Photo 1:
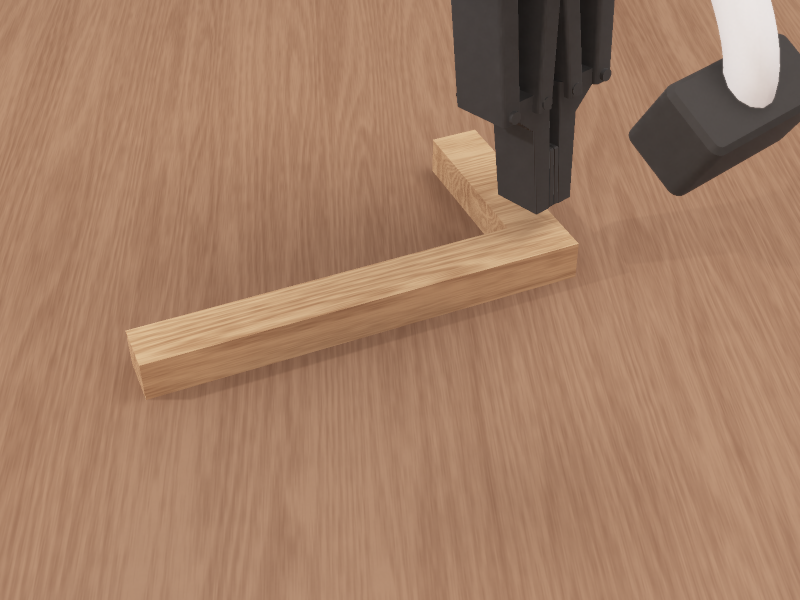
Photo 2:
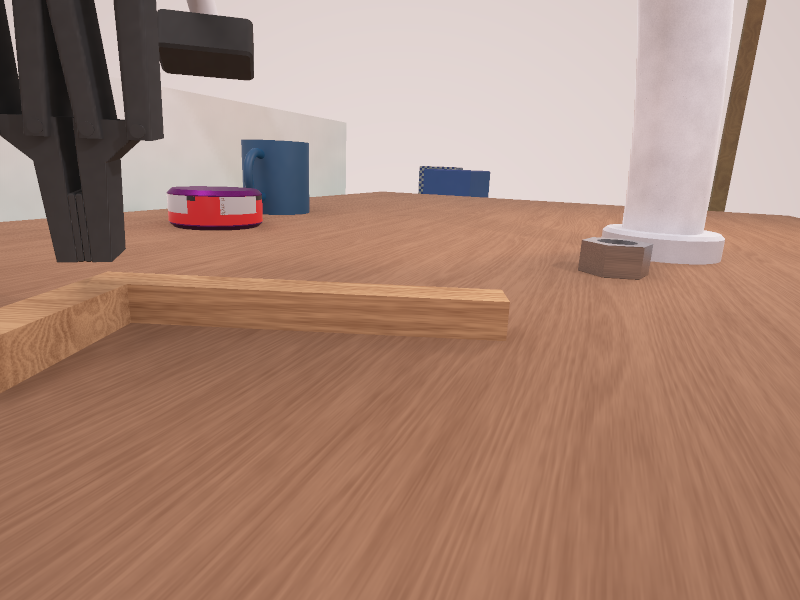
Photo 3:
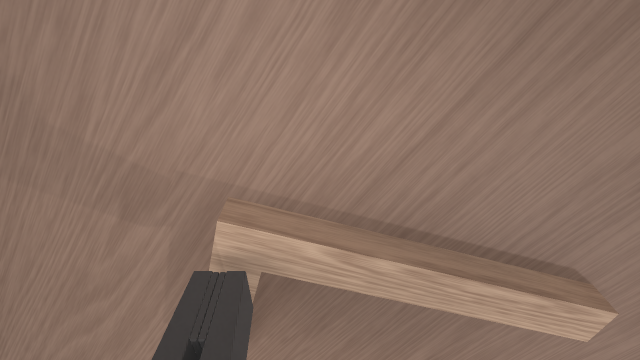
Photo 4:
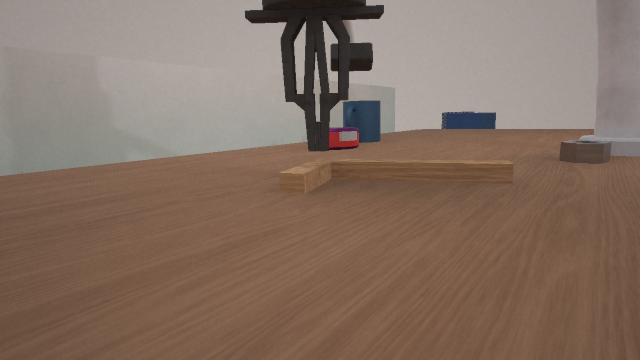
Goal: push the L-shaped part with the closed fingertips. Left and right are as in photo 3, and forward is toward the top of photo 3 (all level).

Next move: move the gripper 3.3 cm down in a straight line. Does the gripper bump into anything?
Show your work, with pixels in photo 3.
Path of the gripper's tip: [224, 290] to [244, 231]
Height above the table: 2.6 cm to -0.6 cm
After 1.0 cm, a finger hits the L-shaped part at [234, 285].
Answer: Yes
